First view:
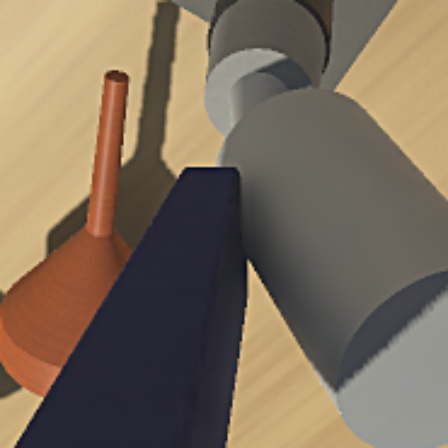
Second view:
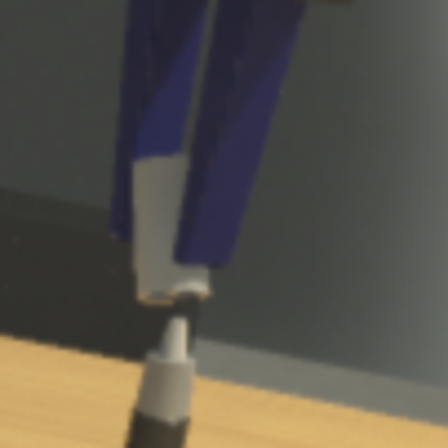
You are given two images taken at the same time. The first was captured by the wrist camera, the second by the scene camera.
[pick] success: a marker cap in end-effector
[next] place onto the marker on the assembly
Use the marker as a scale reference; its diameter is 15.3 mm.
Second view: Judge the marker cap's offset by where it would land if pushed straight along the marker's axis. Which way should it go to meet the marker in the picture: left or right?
Right
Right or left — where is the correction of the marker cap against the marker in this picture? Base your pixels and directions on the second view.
Right
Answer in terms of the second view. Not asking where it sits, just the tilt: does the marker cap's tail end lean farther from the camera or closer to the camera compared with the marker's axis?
Farther
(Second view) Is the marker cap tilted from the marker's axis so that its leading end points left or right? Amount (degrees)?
13 deg right
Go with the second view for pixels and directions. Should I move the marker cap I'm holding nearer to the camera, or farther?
I should move it nearer.
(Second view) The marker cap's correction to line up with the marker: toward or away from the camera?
Toward
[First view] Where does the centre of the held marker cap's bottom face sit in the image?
[298, 169]
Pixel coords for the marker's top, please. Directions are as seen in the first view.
[253, 140]
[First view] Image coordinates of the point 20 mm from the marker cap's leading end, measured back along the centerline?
[366, 261]
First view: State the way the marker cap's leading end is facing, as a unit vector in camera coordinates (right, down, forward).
[-0.37, -0.53, 0.76]
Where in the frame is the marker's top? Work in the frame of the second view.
[178, 321]
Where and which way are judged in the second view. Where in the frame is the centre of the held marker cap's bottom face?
[173, 296]
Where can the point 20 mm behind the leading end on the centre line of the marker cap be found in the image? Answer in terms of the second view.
[170, 224]
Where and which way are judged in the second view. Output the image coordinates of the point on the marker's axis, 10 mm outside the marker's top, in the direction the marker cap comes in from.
[185, 285]
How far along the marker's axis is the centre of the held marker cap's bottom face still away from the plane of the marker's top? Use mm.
5.5 mm
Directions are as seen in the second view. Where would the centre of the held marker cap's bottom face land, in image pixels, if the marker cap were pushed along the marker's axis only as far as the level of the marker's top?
[169, 316]
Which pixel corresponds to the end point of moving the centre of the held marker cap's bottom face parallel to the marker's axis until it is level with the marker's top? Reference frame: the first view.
[300, 145]
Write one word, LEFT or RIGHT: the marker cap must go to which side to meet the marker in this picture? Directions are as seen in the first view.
LEFT
